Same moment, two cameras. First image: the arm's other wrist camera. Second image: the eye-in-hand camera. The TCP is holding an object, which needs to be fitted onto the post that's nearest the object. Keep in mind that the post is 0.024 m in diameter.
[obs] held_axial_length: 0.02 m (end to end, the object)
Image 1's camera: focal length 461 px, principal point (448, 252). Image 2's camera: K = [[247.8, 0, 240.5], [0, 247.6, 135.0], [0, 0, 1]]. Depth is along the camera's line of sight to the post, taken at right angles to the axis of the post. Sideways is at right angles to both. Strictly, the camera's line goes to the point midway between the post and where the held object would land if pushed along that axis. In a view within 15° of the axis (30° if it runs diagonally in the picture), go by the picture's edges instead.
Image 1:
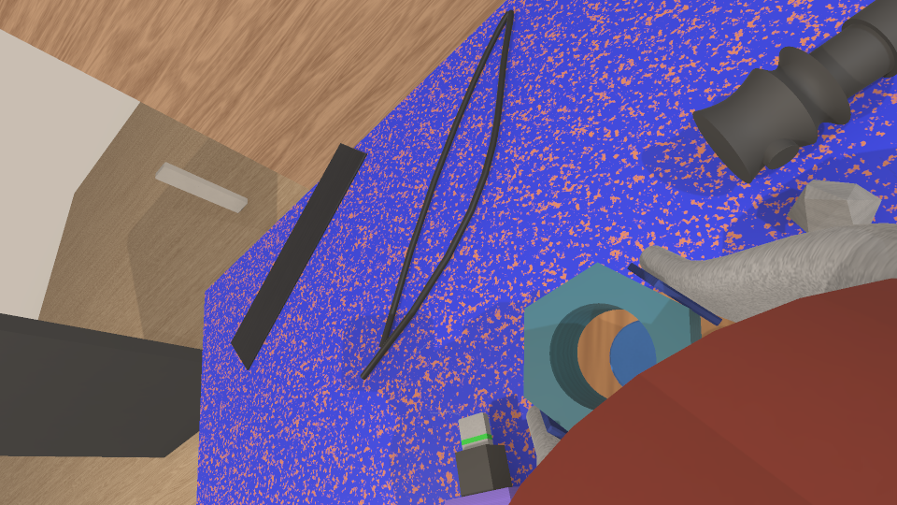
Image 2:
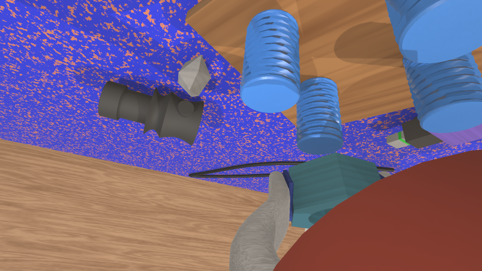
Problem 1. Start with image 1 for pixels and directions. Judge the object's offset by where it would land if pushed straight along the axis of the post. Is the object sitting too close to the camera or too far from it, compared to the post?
Too far
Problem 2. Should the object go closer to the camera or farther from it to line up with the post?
Closer
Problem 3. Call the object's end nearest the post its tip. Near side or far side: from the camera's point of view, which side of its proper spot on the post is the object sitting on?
Far side
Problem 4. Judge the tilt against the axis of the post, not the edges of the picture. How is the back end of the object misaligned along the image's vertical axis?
Tilted down
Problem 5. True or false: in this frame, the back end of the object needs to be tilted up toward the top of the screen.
True
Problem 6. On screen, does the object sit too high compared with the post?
No
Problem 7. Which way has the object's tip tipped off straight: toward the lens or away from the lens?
Away from the lens, by 8°.
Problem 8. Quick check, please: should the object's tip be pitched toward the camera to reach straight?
Yes
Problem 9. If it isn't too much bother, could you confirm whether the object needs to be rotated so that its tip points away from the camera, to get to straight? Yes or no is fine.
No
